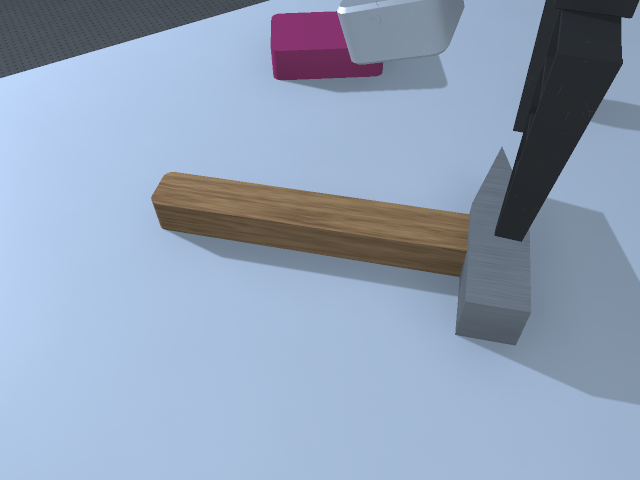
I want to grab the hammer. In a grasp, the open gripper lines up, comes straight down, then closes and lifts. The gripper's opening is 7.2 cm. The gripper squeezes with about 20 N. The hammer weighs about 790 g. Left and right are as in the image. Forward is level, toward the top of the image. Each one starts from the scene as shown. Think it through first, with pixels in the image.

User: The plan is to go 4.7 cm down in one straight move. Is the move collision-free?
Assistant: Path of the gripper's tip: [517, 178] to [496, 242]
Height above the table: 7.2 cm to 2.5 cm
After 4.3 cm, a finger hits the hammer at [476, 291].
Answer: No.

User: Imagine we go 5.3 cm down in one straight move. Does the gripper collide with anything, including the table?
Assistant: Path of the gripper's tip: [517, 178] to [493, 249]
Height above the table: 7.2 cm to 1.9 cm
After 4.3 cm, a finger hits the hammer at [476, 291].
Answer: Yes
